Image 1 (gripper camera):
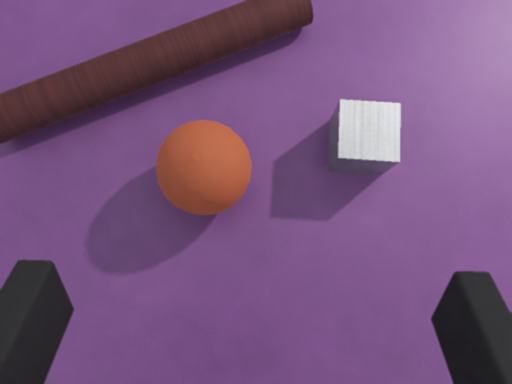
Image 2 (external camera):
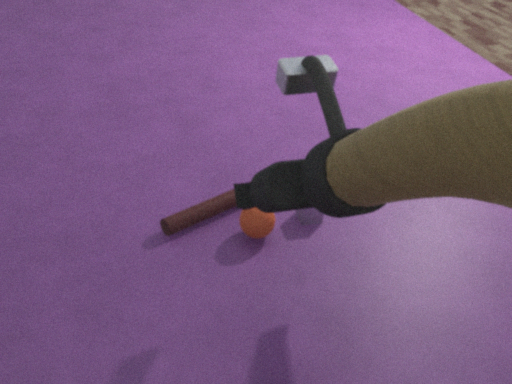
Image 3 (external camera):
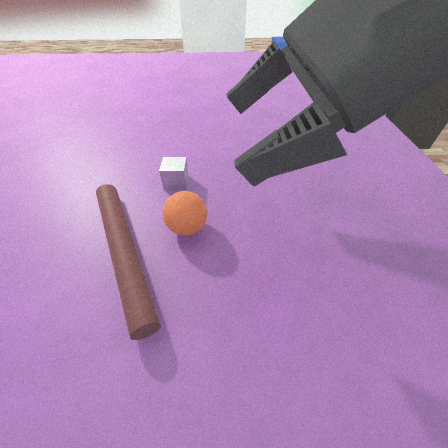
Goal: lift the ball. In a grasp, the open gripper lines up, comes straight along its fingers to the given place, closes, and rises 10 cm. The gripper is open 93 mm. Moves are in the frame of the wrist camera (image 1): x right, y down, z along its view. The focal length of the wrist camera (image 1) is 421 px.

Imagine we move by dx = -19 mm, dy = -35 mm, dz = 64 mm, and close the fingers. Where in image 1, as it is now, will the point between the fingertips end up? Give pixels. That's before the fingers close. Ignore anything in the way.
[206, 165]

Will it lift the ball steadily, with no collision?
Yes.
